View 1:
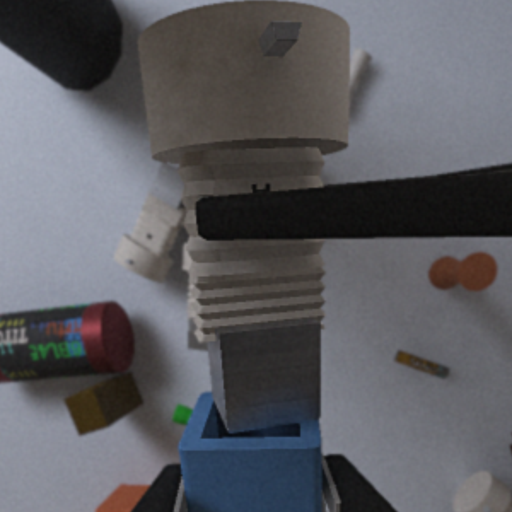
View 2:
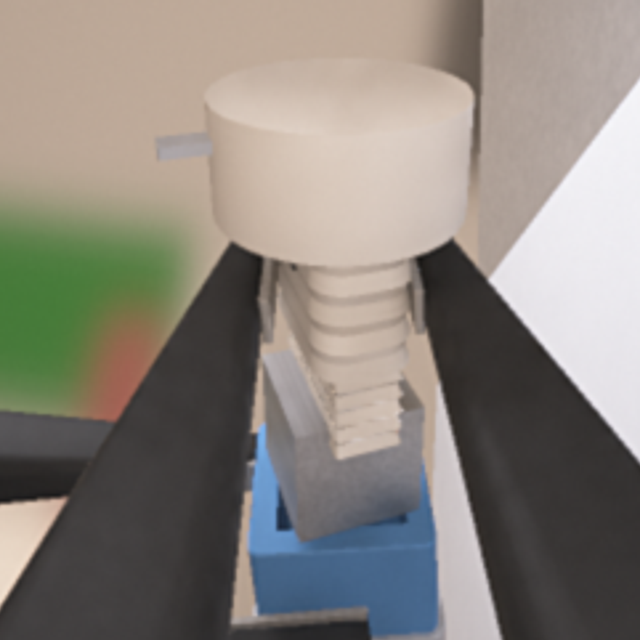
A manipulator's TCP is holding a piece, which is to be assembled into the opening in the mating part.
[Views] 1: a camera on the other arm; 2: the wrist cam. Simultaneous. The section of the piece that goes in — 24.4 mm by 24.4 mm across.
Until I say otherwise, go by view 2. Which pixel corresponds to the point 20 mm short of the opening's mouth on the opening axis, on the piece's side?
(333, 398)
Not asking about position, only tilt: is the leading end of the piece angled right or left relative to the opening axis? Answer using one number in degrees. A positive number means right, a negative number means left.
-3.2
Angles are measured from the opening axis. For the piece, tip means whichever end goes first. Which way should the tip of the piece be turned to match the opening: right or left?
Right
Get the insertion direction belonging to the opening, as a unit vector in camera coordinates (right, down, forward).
[0.07, 0.93, 0.37]
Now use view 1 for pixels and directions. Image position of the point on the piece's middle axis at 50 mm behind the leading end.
(253, 213)
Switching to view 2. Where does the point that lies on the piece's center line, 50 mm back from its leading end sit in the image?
(338, 265)
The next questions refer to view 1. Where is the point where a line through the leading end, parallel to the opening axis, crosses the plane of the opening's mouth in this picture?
(263, 415)
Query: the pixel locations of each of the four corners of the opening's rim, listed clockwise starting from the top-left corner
(214, 397), (298, 395), (300, 436), (200, 438)
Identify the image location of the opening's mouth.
(253, 415)
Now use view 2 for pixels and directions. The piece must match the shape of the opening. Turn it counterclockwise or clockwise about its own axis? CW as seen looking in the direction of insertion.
clockwise
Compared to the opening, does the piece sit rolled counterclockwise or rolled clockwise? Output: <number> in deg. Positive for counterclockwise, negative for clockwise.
17.3
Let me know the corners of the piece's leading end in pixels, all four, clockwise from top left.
(269, 454), (371, 430), (415, 510), (300, 543)
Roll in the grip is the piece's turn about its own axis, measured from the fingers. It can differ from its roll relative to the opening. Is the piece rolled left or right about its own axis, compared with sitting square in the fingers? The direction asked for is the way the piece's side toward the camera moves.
right
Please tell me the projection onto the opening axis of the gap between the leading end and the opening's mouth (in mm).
1.5 mm
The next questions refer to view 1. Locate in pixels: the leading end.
(263, 410)
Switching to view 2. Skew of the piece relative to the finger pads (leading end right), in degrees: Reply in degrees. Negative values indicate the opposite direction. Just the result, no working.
-3.2
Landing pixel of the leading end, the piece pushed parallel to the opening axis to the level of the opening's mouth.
(339, 487)
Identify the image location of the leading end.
(339, 481)
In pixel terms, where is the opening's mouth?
(339, 476)
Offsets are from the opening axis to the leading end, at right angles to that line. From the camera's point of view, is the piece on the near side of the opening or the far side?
The near side.
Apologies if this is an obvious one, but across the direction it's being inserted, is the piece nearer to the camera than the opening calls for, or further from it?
nearer
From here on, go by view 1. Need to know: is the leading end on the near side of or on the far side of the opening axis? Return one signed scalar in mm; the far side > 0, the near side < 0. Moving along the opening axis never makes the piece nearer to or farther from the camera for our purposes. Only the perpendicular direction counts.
-0.3
